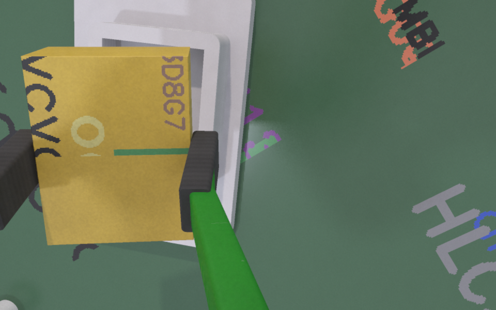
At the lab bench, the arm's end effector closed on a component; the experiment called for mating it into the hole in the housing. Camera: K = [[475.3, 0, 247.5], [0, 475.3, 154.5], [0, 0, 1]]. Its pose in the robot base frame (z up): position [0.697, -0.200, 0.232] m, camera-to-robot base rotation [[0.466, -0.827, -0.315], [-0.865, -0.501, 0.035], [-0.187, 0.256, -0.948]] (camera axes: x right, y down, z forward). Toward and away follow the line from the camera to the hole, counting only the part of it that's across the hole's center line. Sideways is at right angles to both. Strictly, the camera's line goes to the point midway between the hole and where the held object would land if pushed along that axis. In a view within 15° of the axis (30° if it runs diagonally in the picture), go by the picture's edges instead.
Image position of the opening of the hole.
(149, 110)
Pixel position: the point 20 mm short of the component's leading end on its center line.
(116, 150)
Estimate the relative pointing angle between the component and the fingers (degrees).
10°
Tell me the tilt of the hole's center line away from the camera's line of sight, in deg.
24°
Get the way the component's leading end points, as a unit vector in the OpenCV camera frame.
[-0.09, -0.32, 0.94]
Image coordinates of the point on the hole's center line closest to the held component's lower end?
(92, 136)
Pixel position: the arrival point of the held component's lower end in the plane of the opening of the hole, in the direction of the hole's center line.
(176, 107)
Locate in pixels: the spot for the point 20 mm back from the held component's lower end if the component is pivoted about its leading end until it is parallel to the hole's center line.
(98, 146)
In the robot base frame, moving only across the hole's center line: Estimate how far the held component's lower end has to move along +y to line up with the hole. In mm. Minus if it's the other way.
10.5
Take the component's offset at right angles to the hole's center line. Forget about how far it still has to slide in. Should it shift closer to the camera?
No
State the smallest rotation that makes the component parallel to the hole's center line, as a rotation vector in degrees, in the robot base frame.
[-16, -4, 0]
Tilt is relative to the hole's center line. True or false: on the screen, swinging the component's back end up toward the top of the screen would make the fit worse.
False
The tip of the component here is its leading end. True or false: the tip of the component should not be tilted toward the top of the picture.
True
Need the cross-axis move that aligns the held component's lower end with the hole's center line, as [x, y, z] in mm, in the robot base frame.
[-7.8, 10.5, 0.0]
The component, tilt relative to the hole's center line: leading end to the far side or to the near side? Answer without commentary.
Far side
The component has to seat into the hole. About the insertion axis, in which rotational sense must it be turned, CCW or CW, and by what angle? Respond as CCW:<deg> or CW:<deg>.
CW:5
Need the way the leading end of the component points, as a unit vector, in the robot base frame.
[-0.08, 0.27, -0.96]
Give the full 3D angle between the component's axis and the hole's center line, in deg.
17°
